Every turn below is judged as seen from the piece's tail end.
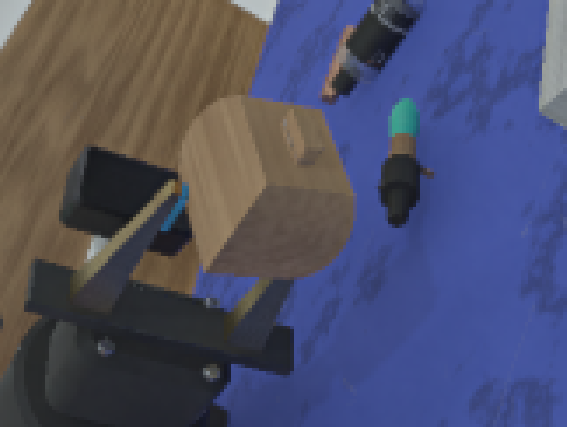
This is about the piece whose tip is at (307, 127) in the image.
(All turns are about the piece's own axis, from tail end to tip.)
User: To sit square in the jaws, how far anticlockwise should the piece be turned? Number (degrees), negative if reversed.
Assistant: 14.0
